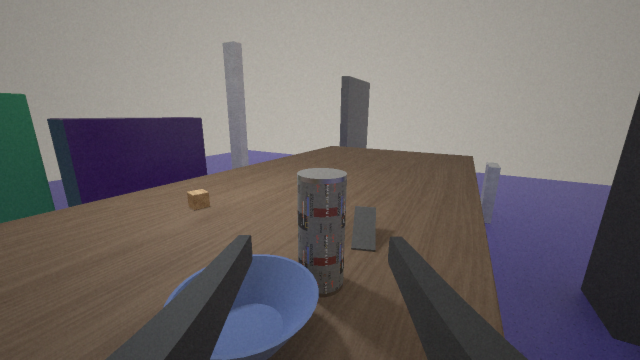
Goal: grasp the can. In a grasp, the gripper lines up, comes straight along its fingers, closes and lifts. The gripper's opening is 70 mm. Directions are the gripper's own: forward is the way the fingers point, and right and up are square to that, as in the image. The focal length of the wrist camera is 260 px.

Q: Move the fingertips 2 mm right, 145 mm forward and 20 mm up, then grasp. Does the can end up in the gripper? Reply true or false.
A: false

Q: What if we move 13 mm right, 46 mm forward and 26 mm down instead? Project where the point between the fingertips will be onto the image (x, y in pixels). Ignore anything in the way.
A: (338, 248)

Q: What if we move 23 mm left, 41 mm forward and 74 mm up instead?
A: (282, 101)

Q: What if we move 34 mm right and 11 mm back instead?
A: (392, 260)

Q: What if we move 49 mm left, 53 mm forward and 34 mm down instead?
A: (254, 252)

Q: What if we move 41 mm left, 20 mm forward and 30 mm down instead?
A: (254, 275)

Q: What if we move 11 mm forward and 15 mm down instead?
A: (320, 261)

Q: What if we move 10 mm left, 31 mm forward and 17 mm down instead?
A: (304, 247)

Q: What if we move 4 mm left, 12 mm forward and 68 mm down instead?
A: (313, 336)
